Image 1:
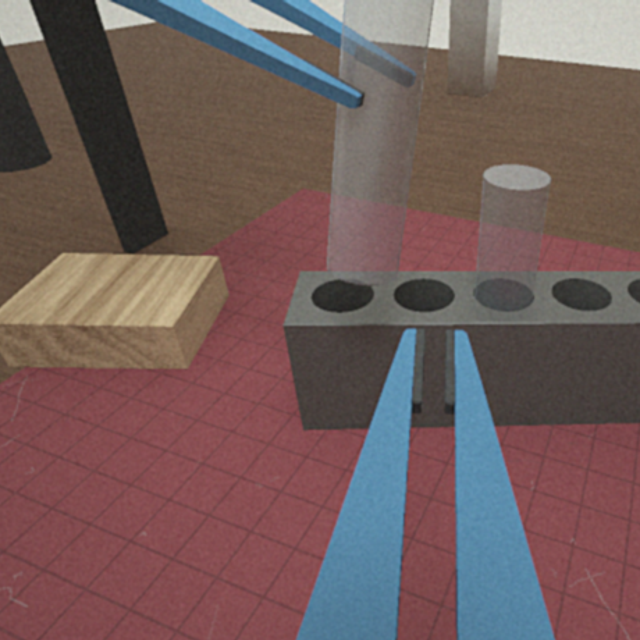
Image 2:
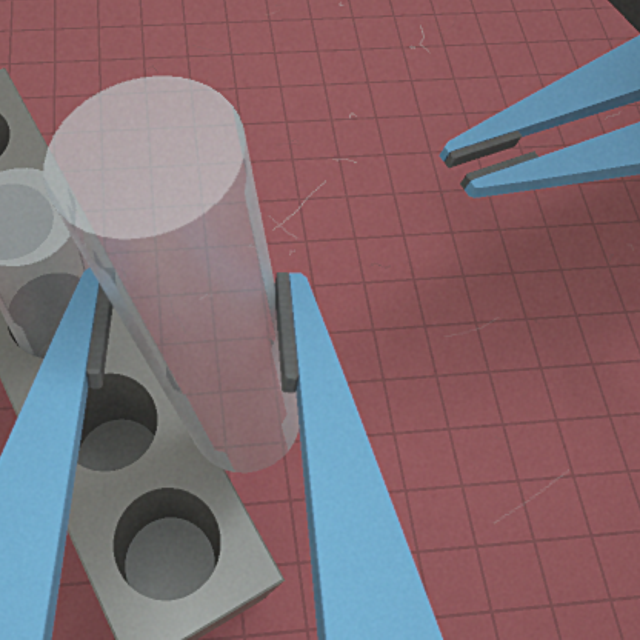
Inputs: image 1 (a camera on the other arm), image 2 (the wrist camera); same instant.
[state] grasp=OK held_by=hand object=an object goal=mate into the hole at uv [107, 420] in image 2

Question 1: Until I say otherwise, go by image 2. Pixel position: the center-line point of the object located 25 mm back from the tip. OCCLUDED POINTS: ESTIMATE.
(230, 380)

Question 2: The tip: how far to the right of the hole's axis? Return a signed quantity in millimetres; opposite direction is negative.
36.1

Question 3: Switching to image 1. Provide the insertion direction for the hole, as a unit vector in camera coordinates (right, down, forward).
[-0.04, 0.79, 0.61]

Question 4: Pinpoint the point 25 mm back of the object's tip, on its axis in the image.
(368, 208)

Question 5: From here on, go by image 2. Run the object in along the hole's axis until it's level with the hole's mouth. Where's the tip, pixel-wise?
(237, 449)

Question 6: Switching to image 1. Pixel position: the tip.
(362, 272)

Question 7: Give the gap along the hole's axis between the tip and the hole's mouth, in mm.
29.0 mm

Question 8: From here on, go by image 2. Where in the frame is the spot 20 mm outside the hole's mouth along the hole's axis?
(100, 398)

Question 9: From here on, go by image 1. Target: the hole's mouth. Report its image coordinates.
(424, 294)

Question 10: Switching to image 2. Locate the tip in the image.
(245, 419)

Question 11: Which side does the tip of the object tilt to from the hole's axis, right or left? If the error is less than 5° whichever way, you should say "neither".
right

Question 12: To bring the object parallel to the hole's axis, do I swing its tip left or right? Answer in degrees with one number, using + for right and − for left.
-11

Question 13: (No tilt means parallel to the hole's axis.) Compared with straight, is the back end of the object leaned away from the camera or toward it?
Away from the camera

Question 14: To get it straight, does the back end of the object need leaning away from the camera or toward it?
Toward the camera

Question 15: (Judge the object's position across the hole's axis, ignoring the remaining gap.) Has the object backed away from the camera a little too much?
No

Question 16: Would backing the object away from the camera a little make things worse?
No

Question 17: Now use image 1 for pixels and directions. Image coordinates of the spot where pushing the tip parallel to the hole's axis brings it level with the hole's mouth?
(366, 332)

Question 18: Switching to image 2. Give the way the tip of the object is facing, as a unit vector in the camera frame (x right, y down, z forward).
[0.16, 0.50, 0.85]
